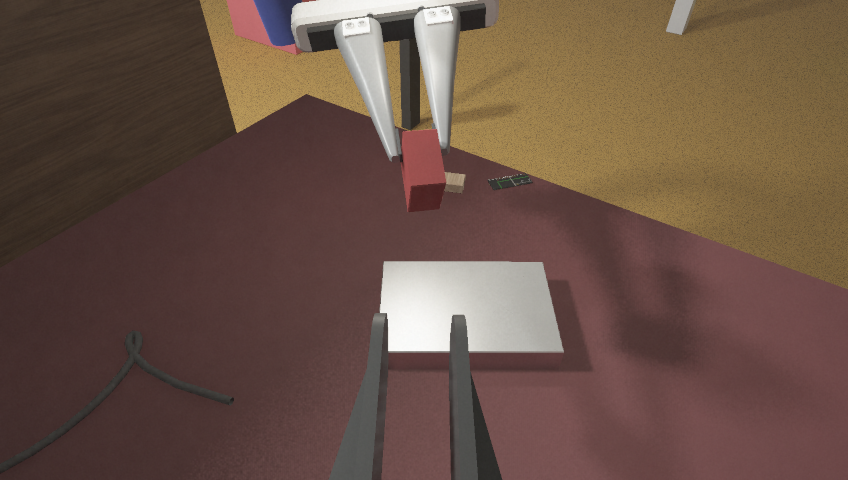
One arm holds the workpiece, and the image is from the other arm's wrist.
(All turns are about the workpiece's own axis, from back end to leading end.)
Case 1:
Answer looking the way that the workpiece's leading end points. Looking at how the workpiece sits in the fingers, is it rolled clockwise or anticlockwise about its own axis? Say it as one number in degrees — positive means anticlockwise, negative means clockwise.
6.8
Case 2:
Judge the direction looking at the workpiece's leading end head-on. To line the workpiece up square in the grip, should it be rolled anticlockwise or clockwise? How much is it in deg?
Anticlockwise, 6.8 degrees
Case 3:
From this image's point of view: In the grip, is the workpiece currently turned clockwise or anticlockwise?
Clockwise
